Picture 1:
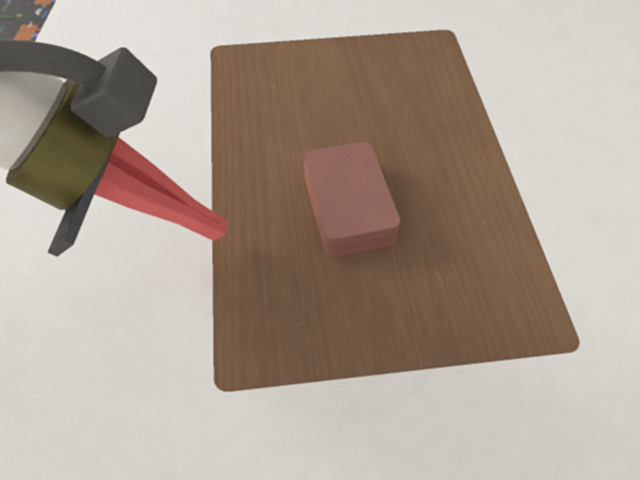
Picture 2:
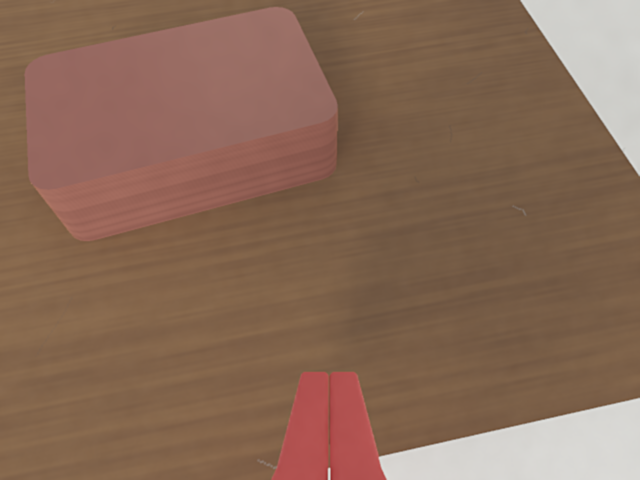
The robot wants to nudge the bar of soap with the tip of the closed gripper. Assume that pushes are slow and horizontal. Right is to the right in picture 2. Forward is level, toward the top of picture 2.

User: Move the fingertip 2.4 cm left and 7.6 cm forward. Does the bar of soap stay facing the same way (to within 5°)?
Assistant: No.

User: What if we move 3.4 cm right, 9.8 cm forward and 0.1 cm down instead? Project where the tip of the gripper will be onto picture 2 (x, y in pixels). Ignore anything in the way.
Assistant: (441, 65)

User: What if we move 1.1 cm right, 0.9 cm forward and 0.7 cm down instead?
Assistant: (379, 371)
